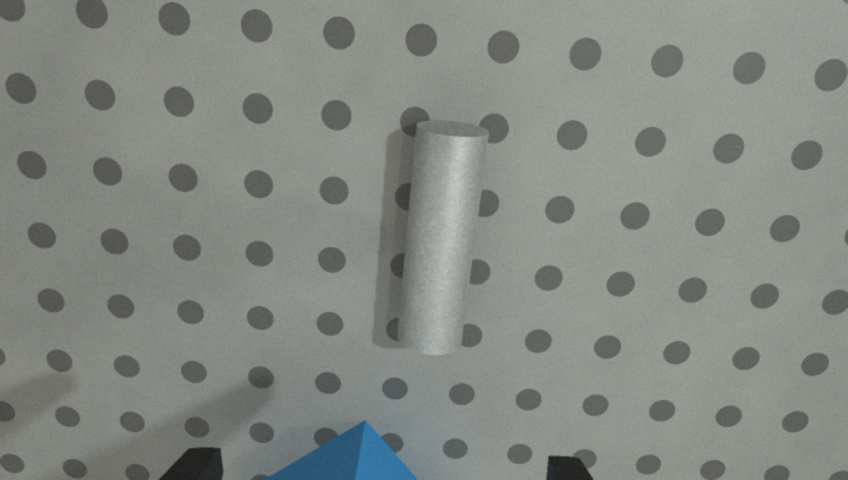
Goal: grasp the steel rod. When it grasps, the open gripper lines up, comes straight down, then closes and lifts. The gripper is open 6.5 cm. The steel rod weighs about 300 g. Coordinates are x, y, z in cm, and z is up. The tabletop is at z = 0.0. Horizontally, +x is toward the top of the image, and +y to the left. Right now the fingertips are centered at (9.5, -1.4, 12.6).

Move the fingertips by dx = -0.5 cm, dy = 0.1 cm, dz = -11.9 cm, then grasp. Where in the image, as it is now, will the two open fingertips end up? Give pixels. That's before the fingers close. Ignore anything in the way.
(321, 255) and (496, 258)

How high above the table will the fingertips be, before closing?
0.7 cm

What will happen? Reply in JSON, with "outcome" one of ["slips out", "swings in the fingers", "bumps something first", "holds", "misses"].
{"outcome": "holds"}
